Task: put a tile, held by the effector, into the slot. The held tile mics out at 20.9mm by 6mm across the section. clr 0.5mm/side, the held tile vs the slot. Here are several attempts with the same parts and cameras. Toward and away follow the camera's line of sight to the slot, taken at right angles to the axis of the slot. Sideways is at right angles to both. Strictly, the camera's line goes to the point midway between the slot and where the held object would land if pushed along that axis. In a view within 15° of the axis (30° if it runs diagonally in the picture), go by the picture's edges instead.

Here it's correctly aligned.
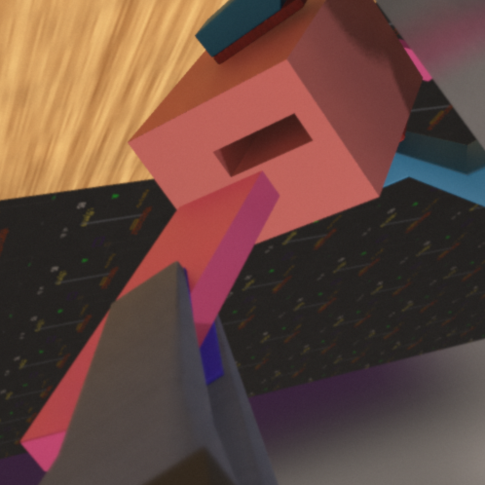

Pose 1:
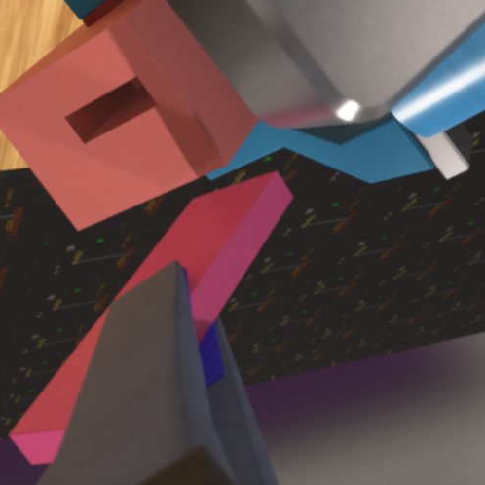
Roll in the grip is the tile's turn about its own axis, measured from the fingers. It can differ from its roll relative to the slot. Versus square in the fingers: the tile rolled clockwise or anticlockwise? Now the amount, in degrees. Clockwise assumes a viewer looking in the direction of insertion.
clockwise, 2°

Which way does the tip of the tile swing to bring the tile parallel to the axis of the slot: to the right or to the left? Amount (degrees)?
left, 2°

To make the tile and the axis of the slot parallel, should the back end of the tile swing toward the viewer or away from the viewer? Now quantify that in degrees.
toward, 3°

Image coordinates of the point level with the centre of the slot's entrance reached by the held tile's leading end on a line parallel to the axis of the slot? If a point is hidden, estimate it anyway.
(250, 184)

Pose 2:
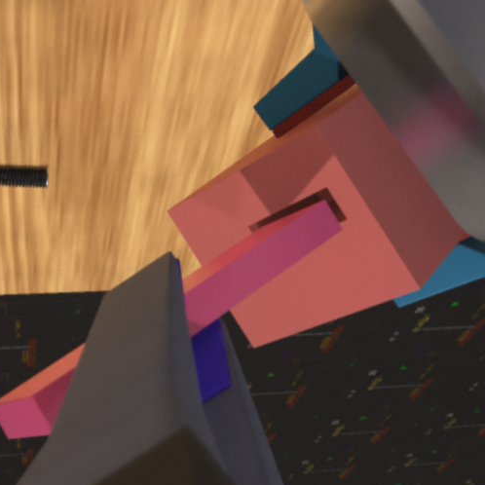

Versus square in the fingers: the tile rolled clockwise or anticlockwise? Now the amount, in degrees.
anticlockwise, 10°

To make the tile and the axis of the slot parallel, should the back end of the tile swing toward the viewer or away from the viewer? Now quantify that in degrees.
toward, 13°

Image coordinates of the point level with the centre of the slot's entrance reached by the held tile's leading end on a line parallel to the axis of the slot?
(316, 213)

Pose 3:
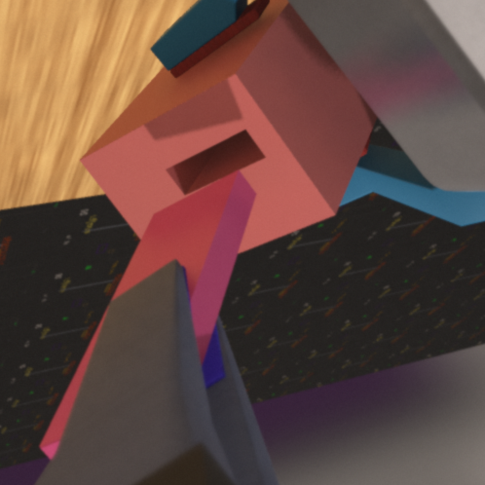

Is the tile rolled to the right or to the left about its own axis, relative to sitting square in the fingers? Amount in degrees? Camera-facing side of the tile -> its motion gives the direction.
0°

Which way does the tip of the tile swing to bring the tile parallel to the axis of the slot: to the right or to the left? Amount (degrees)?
right, 6°

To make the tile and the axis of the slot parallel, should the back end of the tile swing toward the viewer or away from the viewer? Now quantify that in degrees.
away, 7°

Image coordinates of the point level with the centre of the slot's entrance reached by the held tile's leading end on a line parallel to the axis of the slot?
(222, 175)

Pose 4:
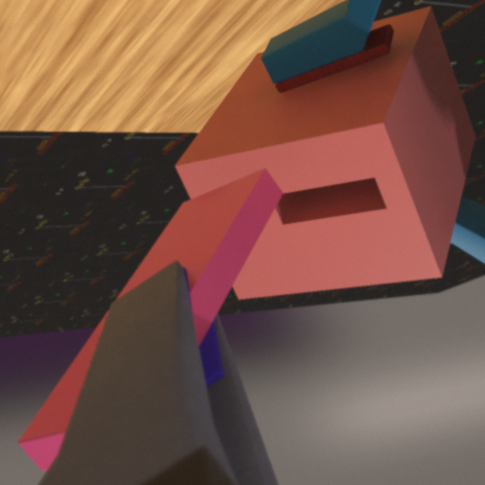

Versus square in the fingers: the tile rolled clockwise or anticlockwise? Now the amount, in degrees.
0°

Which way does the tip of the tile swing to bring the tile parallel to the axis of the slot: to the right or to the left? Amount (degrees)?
left, 1°

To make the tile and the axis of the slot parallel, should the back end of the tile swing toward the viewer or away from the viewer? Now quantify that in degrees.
toward, 2°

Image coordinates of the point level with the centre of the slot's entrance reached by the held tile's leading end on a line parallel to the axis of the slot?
(246, 173)

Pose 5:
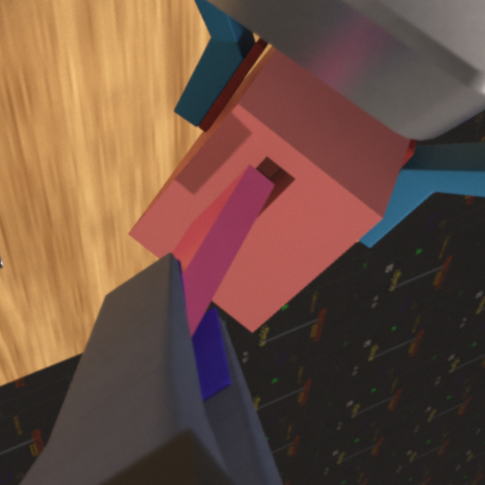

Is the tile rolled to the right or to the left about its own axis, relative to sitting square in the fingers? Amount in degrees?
left, 18°

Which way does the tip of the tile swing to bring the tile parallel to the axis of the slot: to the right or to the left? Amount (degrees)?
0°

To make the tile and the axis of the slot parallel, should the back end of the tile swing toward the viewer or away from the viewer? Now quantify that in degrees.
0°

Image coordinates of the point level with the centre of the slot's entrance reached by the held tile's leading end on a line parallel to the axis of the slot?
(242, 186)

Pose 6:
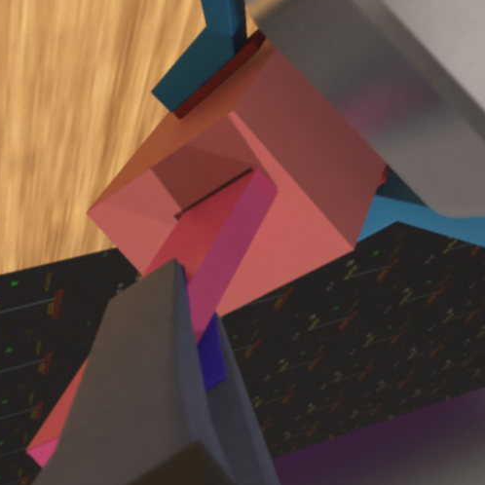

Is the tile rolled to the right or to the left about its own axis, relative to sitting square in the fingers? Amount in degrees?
left, 7°

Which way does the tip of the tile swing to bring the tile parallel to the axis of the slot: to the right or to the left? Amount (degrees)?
0°

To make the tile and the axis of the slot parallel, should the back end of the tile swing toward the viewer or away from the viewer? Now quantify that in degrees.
0°

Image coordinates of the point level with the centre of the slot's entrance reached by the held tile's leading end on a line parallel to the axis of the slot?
(230, 201)

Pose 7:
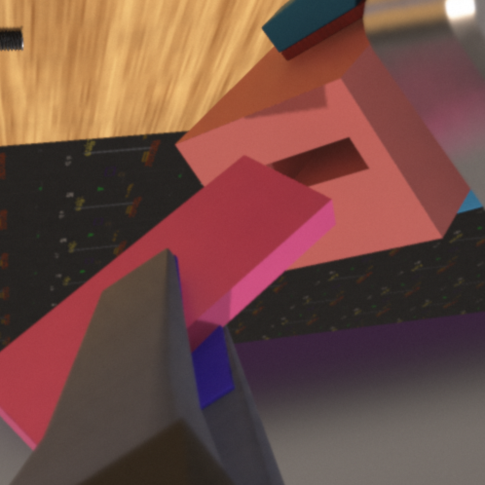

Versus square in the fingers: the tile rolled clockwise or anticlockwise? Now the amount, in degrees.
clockwise, 30°

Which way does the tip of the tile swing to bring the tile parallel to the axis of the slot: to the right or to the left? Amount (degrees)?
left, 9°

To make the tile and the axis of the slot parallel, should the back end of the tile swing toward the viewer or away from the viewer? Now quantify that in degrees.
toward, 14°

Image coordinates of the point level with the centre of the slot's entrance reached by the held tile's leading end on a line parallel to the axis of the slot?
(313, 157)
